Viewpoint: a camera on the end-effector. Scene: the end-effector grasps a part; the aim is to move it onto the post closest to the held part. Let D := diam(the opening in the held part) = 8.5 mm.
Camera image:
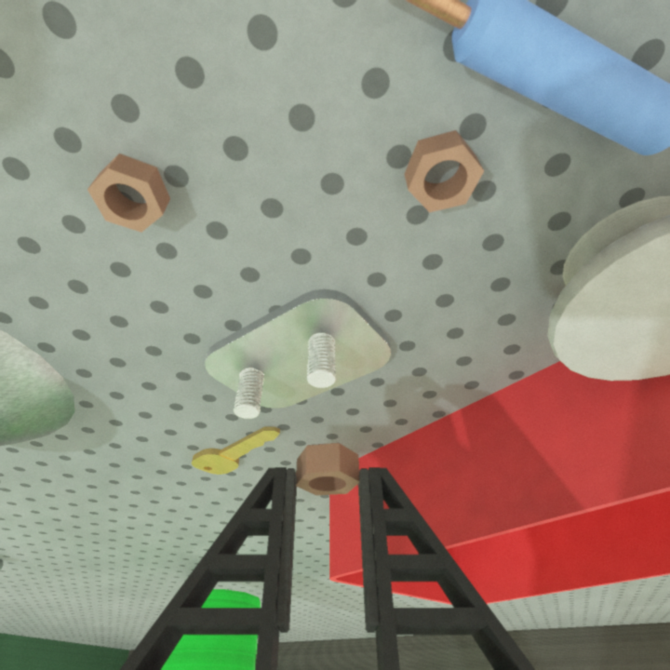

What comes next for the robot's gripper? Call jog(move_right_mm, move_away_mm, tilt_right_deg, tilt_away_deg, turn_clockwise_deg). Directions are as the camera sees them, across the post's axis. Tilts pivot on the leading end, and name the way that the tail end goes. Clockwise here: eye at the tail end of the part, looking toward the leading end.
jog(-1.7, 0.8, 0, 0, 0)
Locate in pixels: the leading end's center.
[327, 455]
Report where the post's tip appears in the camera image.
[321, 380]
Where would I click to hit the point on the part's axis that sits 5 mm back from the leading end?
[327, 476]
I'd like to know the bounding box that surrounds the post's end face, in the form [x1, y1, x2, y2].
[307, 371, 335, 388]
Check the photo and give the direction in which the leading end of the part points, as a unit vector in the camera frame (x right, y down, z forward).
[0.00, -0.74, 0.67]
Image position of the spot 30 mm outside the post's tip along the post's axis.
[319, 489]
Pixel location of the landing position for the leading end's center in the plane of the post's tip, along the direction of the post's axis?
[327, 378]
